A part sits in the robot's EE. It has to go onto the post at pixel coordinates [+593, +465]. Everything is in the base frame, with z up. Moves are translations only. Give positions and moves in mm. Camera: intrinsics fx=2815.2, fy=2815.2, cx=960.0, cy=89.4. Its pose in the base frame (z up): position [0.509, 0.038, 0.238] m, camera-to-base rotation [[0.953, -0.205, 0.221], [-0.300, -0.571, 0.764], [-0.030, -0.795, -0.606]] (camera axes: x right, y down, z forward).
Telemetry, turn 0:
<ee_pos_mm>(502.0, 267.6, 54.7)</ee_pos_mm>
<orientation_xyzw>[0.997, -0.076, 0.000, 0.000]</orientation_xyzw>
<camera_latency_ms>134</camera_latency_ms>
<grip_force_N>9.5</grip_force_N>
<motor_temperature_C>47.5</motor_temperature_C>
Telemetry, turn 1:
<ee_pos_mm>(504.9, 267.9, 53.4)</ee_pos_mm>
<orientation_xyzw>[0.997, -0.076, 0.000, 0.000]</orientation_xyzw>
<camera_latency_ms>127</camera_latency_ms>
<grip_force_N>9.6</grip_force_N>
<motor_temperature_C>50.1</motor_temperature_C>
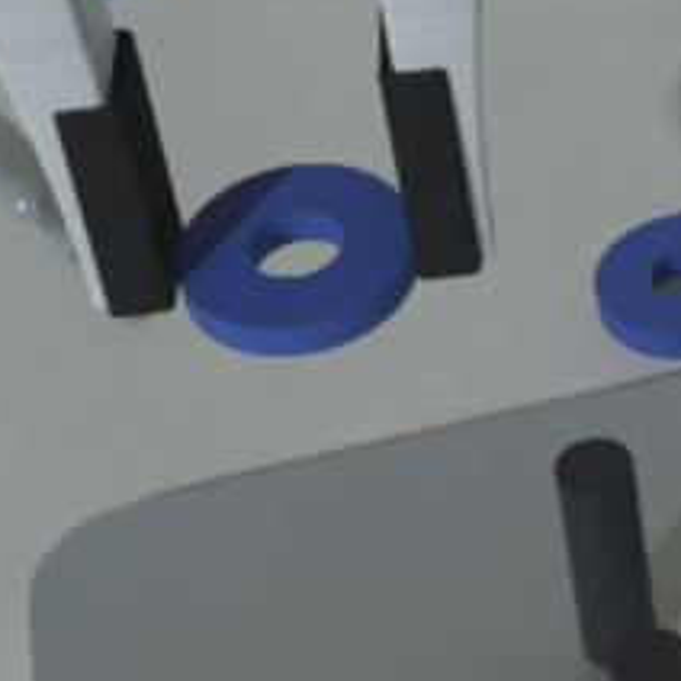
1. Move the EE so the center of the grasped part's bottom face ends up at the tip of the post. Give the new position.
(529.6, 252.3, 32.5)

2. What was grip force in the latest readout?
9.6 N

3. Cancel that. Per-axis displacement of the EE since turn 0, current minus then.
(2.9, 0.3, -1.3)

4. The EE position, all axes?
(504.9, 267.9, 53.4)
